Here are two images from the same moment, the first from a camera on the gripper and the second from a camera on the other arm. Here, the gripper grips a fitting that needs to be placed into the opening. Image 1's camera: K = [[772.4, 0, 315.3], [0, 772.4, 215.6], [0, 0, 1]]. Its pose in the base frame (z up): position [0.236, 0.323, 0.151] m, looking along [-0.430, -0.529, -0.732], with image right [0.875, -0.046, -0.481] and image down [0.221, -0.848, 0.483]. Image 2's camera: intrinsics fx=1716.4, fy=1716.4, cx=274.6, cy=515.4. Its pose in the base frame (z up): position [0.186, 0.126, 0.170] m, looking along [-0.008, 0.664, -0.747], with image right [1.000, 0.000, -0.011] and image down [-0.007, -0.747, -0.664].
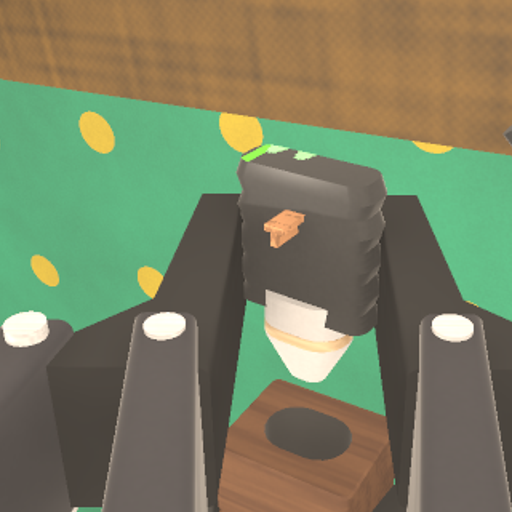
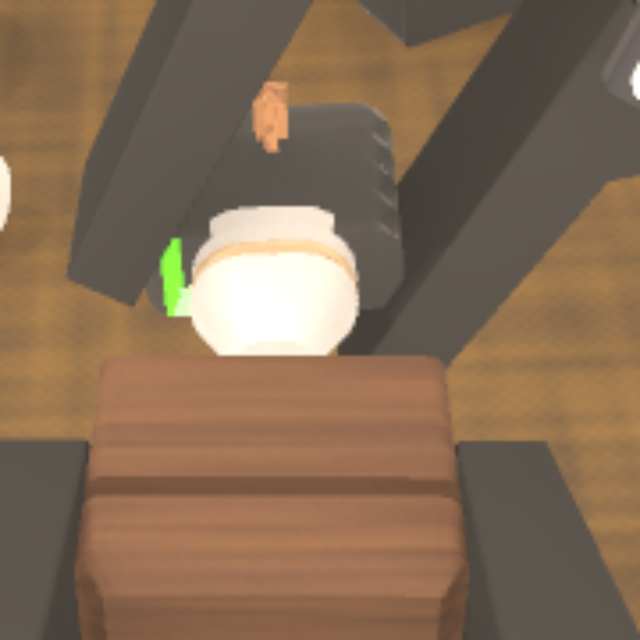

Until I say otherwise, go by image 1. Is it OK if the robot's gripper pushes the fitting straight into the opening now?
Not yet. Roll the fitting 3 degrees anticlockwise, as seen from its rear end. Then push it straight in.
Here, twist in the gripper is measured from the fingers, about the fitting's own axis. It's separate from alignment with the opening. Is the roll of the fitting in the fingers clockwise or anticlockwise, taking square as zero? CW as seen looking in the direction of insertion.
Clockwise
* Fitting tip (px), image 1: [308, 372]
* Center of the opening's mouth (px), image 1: [307, 432]
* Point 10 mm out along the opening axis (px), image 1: [308, 386]
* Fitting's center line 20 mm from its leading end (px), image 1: [309, 268]
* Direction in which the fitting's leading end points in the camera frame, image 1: [-0.01, 0.90, 0.44]
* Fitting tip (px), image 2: [273, 362]
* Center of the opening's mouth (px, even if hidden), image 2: [272, 463]
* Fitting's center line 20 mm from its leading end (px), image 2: [274, 234]
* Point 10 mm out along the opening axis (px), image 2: [272, 386]
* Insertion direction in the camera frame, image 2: [0.00, 0.67, -0.75]
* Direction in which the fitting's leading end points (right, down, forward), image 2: [0.00, 0.67, -0.75]
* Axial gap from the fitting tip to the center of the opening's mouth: 13.2 mm
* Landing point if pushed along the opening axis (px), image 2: [273, 462]
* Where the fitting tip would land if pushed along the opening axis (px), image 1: [307, 432]
